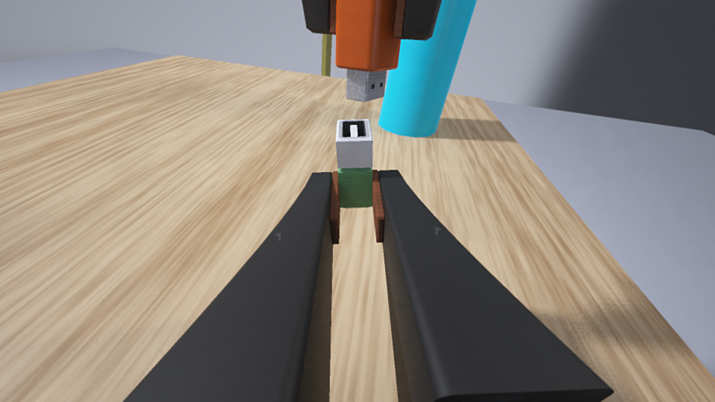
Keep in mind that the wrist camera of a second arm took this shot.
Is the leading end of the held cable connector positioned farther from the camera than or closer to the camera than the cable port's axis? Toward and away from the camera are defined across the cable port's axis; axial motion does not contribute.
Farther
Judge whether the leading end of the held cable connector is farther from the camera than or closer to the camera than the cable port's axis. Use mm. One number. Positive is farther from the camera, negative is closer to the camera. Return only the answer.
3.1
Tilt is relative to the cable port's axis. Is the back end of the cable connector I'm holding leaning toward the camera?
No.
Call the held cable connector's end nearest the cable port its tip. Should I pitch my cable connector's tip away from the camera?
Yes.
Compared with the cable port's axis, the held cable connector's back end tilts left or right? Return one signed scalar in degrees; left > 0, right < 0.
-5
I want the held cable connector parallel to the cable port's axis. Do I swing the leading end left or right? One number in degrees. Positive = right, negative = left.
5
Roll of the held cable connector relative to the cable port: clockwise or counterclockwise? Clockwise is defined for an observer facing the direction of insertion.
Clockwise
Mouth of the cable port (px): (353, 128)
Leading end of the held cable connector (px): (365, 98)
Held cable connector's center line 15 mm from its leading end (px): (370, 36)
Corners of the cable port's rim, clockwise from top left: (342, 121), (364, 120), (366, 136), (342, 137)
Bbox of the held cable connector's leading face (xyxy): [344, 94, 384, 102]
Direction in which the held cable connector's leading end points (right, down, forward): [-0.06, 0.87, 0.49]
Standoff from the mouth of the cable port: 7.6 mm
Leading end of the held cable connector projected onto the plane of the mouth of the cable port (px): (365, 124)
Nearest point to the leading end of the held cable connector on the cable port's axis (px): (353, 101)
